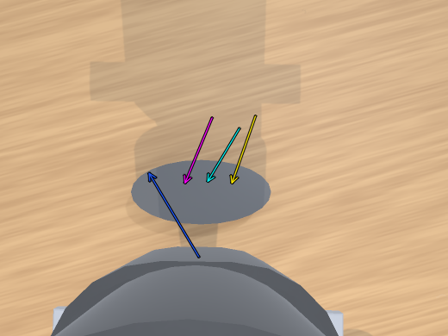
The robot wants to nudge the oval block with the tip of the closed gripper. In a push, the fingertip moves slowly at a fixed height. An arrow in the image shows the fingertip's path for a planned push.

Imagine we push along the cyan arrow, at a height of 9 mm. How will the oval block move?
It slides along with almost no turn.
